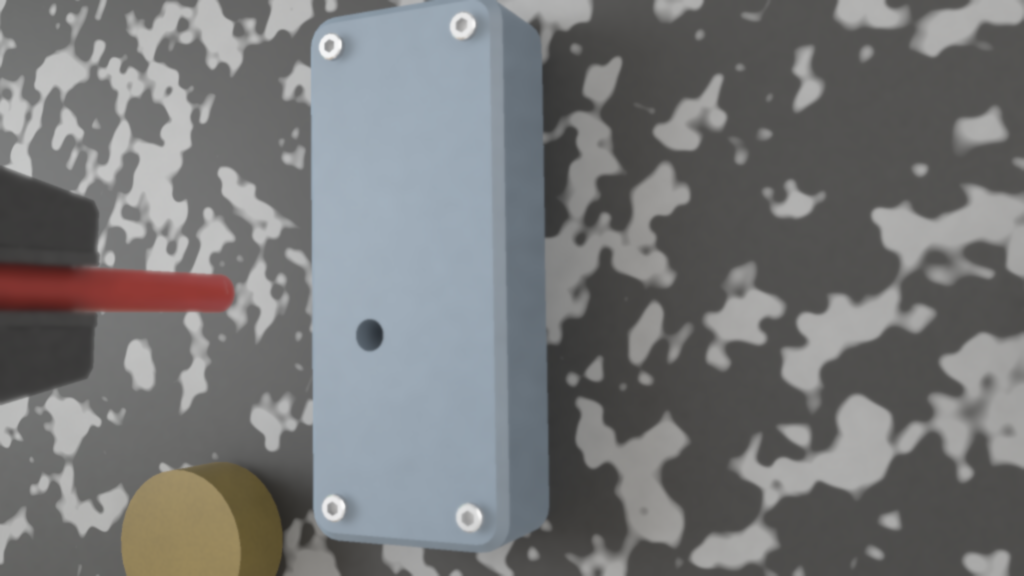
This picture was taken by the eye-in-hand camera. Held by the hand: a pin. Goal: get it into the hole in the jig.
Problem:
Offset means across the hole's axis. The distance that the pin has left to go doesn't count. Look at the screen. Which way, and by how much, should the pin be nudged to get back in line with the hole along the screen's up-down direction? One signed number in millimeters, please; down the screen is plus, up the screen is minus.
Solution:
+5.6 mm
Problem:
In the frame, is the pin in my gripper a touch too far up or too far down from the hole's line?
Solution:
up
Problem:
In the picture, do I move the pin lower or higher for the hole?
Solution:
Move it lower in the picture.
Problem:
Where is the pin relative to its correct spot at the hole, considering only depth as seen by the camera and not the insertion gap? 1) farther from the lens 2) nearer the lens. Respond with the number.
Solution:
1
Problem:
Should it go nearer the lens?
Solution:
Yes
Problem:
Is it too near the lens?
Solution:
No
